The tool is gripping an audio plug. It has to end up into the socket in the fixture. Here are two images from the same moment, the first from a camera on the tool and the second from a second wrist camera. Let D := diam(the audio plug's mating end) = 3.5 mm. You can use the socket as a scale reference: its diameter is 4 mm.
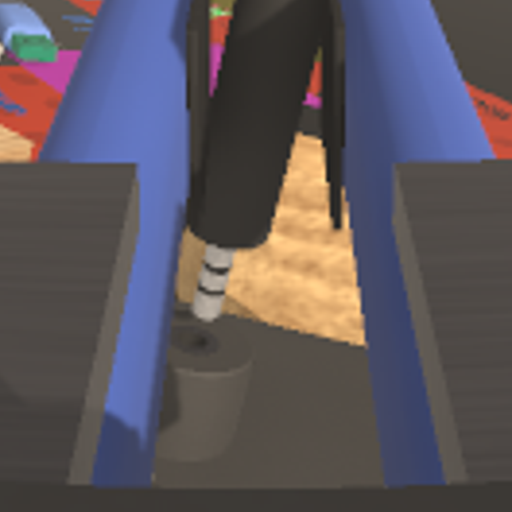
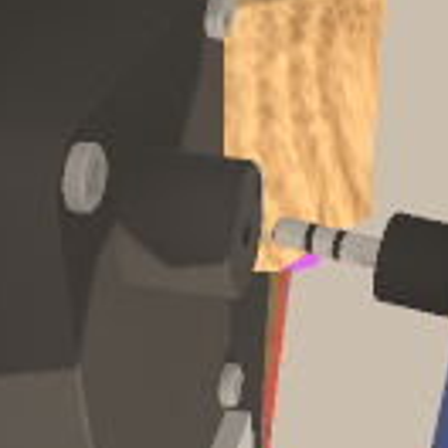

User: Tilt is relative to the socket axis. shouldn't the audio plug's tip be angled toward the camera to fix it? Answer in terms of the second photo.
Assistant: yes

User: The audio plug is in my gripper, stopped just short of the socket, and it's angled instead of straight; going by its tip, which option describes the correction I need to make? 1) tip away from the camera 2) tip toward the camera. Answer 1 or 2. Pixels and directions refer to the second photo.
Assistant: 2

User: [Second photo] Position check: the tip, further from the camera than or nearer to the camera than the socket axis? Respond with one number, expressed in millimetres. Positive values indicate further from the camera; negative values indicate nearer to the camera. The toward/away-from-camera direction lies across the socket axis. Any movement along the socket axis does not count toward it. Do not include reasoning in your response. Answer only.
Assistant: +2.0

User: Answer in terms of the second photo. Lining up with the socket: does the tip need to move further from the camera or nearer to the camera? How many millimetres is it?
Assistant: nearer, 2.0 mm

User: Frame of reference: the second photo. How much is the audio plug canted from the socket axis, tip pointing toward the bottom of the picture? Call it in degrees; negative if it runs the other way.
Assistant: -5.7

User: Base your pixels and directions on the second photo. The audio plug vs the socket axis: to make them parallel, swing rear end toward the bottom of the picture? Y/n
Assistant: no
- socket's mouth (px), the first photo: [192, 339]
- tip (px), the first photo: [204, 314]
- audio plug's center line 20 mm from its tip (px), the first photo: [237, 184]
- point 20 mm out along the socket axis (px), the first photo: [225, 199]
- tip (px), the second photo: [276, 229]
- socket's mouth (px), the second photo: [247, 229]
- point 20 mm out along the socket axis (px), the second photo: [415, 251]
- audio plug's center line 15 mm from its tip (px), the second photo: [396, 258]
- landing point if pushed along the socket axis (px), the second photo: [251, 226]
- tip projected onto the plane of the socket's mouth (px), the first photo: [200, 334]

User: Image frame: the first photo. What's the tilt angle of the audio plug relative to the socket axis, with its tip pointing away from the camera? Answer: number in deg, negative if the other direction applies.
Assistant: +9.2

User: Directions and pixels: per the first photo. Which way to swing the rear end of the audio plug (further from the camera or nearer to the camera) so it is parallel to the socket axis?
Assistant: further
